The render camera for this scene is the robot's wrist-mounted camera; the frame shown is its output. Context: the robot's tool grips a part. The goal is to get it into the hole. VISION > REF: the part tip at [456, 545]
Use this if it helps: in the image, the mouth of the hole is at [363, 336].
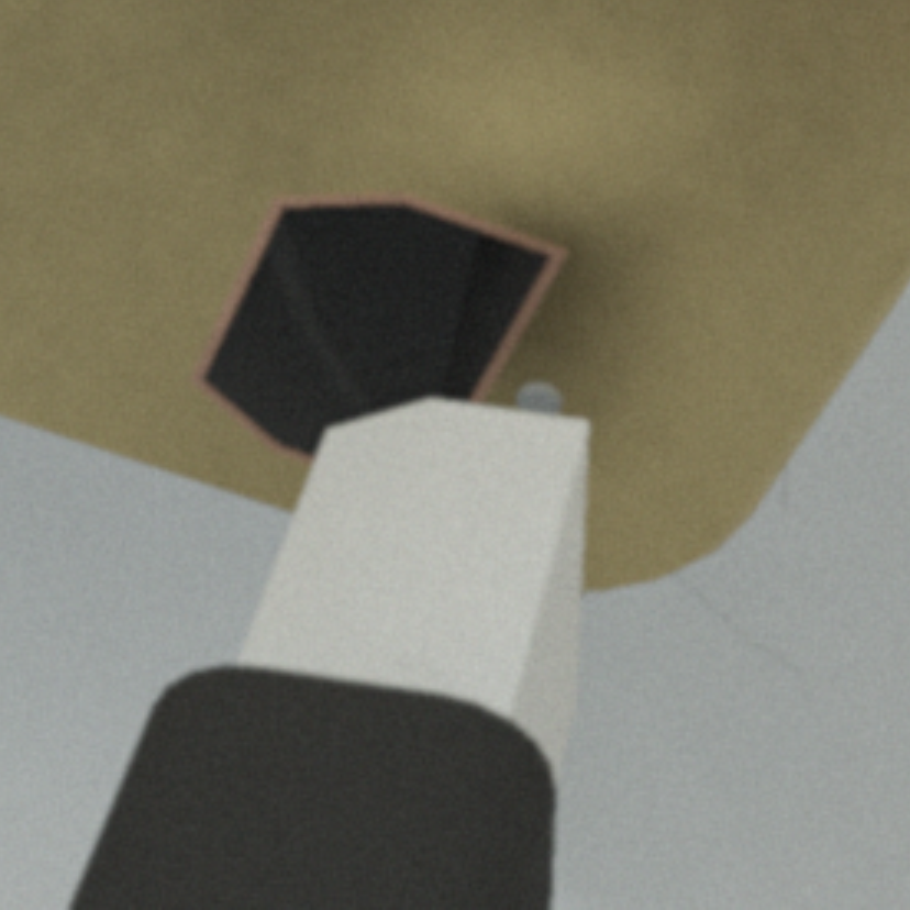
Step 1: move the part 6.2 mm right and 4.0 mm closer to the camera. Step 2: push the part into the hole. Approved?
Not yet. That move goes the wrong way. Tilt the part's back end 4 degrees right and 4 degrees farther from the camera, pivoting on its tip. Turn it 20 degrees clockwise, as seen from its back end. Move the part 6.2 mm left and 4.0 mm closer to the camera. Then push it straight in.
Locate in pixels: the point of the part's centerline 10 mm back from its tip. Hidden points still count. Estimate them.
[399, 731]
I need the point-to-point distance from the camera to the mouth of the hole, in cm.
12.1 cm
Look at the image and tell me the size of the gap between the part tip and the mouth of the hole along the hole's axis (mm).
6.9
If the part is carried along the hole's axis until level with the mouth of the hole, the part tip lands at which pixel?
[482, 422]
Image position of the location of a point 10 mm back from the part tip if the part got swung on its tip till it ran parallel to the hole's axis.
[415, 746]
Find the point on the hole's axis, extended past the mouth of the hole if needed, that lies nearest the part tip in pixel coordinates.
[330, 458]
